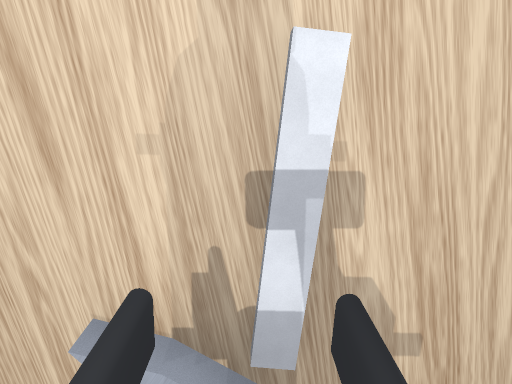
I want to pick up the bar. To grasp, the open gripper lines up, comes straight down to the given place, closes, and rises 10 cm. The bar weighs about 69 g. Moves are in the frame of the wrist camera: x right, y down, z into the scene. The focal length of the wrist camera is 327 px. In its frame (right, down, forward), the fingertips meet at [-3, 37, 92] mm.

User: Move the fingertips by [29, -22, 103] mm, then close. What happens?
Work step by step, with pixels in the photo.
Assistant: Open fingertips: [257, 215] and [341, 218]
Their height above the table: 5 mm
Way in: clear.
The fingers overlap it by 8 mm from their tips.
Width at the pads: 29 mm
Once gripped, the pads press on it head-on.
Weight: about 69 g
Center of mass: [293, 218], 1 mm horizontally from the middle of where it's gripped
The pads can hold that.
Answer: It's held firmly, and lifts cleanly.

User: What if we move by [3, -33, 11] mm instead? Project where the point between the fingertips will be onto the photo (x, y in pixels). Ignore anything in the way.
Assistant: [254, 205]
